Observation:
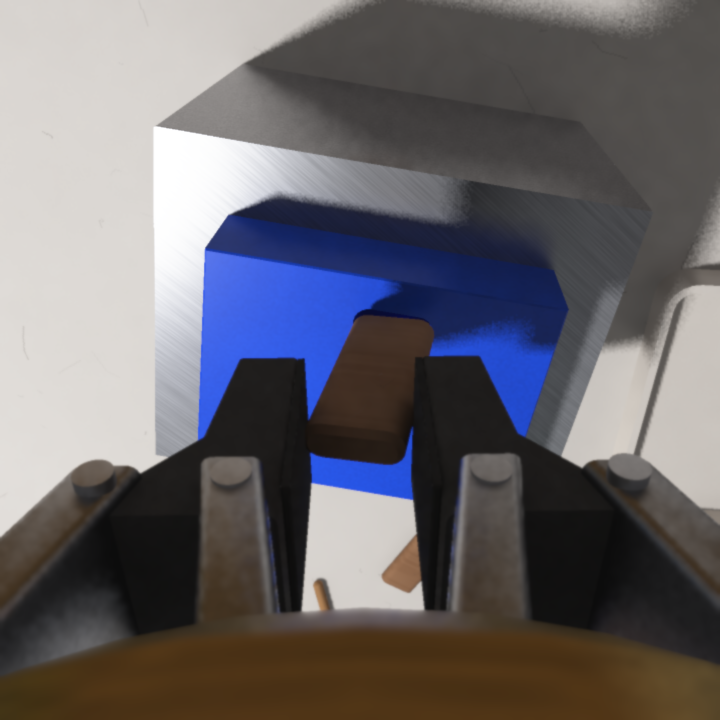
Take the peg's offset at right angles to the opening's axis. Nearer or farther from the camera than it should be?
nearer
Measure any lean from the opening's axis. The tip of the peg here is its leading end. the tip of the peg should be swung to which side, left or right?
left
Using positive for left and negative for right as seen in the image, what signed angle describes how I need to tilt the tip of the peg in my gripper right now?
7.0°
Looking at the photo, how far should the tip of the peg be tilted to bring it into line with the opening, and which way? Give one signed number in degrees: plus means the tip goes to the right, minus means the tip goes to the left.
-7.0°
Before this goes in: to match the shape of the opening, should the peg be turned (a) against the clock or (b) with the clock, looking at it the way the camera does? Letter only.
b
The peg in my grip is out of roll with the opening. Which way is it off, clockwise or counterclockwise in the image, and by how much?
Counterclockwise, by 9.0°.
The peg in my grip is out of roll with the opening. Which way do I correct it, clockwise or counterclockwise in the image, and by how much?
Clockwise, by 9.0°.
